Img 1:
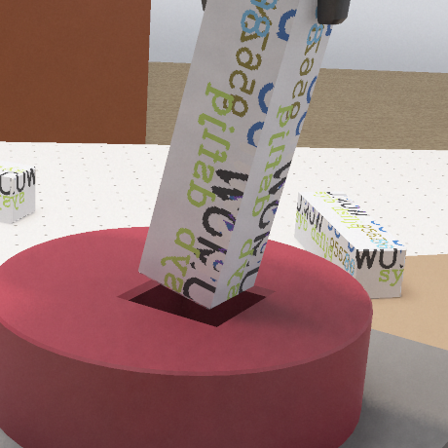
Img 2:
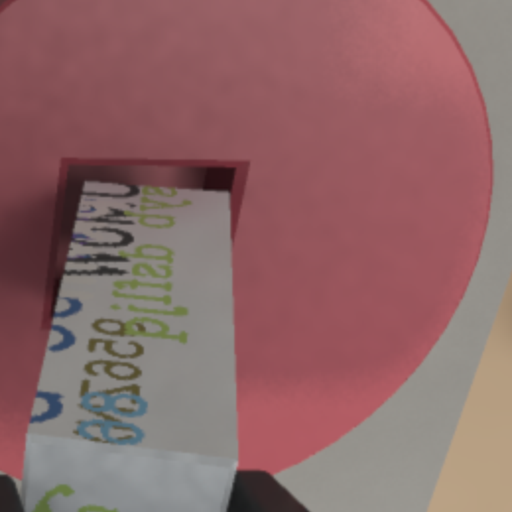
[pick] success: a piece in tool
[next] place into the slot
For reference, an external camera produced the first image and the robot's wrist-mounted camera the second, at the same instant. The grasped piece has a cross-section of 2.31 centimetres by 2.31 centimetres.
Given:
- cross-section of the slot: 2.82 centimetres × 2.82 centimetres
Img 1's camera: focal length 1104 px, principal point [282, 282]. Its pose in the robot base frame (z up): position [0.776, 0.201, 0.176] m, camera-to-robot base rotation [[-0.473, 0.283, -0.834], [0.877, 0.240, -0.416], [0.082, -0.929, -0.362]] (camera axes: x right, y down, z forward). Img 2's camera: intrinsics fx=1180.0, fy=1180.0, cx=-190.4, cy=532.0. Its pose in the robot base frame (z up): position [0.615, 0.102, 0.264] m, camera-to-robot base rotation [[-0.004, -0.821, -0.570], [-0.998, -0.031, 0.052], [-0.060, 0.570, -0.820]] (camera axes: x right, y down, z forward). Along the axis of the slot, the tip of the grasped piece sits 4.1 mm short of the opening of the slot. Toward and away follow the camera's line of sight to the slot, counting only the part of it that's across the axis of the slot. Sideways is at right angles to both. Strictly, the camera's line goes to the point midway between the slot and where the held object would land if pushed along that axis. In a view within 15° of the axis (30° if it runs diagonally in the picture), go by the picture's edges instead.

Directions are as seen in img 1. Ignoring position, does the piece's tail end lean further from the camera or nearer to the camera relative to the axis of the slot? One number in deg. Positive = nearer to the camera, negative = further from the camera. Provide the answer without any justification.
4.2
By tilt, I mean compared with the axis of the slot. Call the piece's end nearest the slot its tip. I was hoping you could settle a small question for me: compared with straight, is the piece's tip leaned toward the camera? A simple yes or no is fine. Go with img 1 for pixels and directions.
No
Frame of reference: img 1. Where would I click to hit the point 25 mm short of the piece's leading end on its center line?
[219, 197]
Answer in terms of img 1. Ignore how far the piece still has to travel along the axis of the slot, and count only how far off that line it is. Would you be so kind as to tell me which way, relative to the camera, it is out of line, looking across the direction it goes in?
Toward the camera
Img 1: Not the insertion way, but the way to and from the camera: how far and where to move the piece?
1.1 mm farther from the camera
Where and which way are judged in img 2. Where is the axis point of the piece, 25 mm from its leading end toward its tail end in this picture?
[139, 315]
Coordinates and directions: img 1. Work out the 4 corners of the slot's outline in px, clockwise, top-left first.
[124, 296], [182, 267], [268, 291], [214, 323]
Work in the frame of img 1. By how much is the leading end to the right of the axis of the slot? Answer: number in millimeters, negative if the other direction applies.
-0.6
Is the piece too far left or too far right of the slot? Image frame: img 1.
left
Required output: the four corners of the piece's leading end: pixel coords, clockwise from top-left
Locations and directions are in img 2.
[89, 184], [223, 194], [199, 315], [74, 302]
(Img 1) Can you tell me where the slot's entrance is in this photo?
[197, 294]
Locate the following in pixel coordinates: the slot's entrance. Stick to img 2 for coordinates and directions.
[140, 249]
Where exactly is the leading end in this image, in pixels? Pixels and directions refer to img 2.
[145, 251]
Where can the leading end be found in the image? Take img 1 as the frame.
[196, 281]
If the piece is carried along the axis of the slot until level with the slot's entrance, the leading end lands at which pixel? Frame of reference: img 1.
[195, 295]
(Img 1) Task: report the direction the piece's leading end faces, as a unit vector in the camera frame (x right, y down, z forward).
[-0.28, 0.87, 0.41]
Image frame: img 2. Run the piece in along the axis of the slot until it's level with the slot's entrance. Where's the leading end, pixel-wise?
[141, 242]
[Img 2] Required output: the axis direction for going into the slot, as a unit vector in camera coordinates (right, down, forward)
[0.06, -0.57, 0.82]
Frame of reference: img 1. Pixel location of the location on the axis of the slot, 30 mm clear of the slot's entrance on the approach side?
[204, 188]
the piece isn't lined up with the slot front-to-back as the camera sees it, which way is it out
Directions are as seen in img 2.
forward, toward the camera
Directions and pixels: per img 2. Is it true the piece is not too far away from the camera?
Yes
